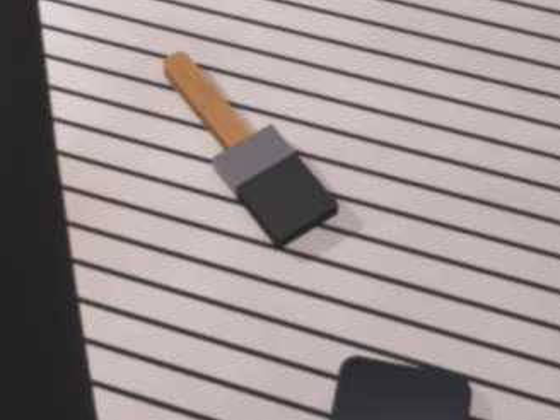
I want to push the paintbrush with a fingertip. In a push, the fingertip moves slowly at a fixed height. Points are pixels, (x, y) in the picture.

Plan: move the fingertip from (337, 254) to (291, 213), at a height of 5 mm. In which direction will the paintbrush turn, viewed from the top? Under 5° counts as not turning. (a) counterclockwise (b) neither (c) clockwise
b
